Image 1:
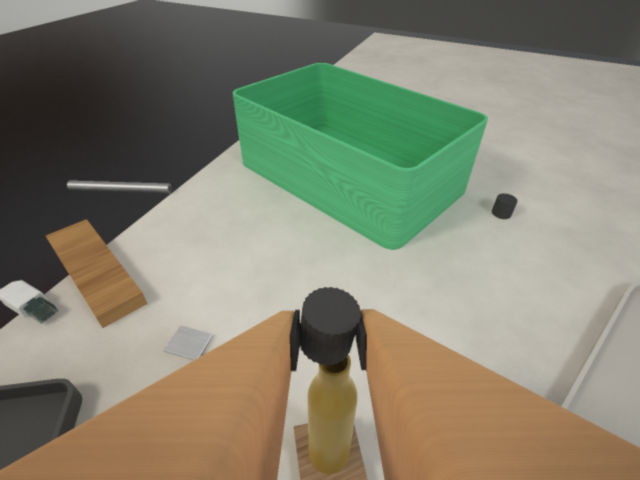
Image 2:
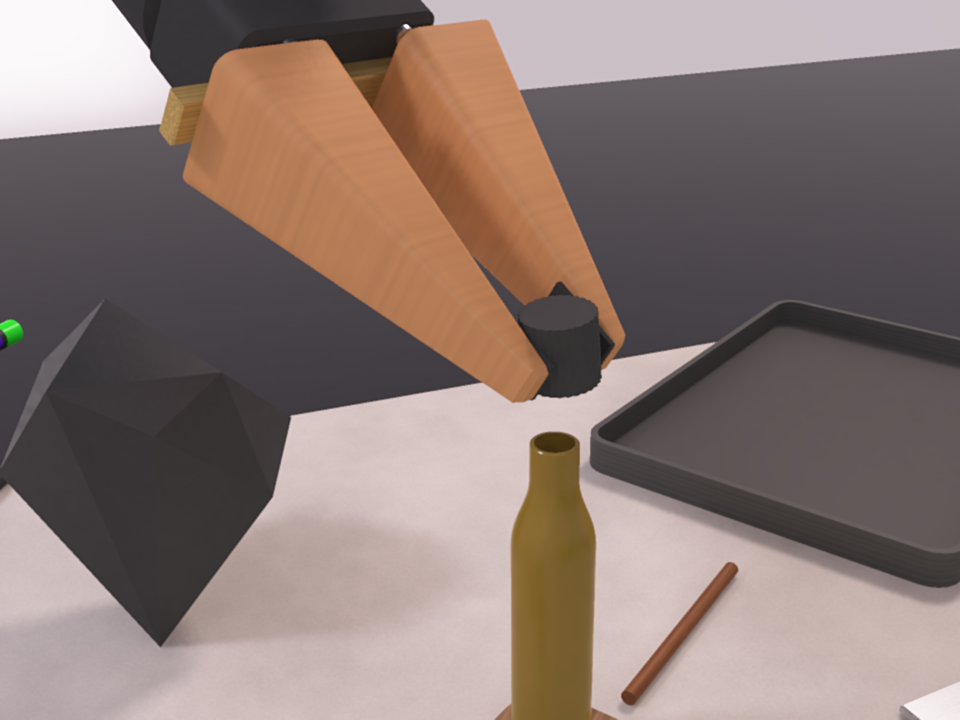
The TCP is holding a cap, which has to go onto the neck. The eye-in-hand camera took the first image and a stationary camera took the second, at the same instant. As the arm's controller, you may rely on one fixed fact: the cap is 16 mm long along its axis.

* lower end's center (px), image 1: (325, 340)
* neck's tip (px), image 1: (334, 360)
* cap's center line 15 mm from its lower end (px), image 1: (331, 311)
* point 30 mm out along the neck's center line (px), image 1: (338, 305)
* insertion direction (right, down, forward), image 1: [-0.02, 0.74, 0.67]
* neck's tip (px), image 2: (554, 442)
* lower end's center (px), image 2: (562, 378)
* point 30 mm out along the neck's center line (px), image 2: (556, 316)
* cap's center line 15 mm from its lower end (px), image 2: (558, 317)
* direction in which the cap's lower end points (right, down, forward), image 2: [0.09, 0.88, 0.47]
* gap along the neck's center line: 14.0 mm
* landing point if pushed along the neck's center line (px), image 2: (561, 435)
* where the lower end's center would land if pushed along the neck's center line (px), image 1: (324, 364)
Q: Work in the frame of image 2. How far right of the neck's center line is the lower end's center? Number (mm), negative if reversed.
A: 1.5
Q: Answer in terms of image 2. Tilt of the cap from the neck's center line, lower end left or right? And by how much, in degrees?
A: right, 4.3°
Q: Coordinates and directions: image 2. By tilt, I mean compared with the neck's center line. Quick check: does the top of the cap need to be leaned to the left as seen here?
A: No.
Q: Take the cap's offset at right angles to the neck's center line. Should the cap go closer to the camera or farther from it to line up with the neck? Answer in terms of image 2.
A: Closer
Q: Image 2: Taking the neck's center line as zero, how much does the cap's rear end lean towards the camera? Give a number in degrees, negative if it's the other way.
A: 3.8
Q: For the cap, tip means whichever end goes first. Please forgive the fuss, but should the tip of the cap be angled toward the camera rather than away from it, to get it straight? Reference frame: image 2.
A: Yes
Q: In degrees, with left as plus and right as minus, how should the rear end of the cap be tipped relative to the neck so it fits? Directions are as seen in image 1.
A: +5.7°
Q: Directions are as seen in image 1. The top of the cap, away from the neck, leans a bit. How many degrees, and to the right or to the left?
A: 5.7° to the right
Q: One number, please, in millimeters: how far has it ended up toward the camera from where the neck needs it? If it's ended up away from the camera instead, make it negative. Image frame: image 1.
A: +1.4 mm
